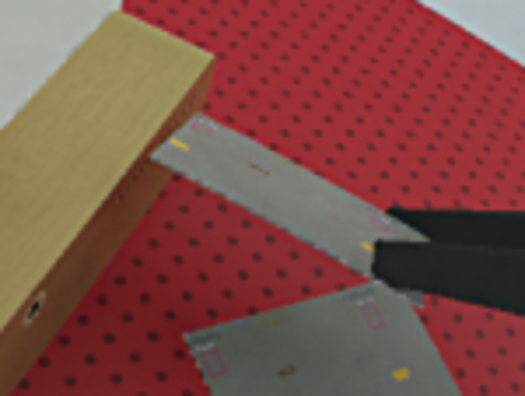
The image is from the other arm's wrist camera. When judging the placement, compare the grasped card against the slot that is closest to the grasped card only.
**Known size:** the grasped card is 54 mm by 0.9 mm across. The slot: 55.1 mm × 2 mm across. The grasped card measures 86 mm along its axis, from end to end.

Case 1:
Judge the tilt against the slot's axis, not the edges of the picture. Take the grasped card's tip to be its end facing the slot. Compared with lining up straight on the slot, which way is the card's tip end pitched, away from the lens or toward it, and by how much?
Toward the lens, 2°
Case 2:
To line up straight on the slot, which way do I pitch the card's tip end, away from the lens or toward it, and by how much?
Away from the lens, 2°
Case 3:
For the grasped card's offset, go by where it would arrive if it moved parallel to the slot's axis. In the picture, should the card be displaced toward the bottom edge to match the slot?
Yes
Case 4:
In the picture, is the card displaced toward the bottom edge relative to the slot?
No
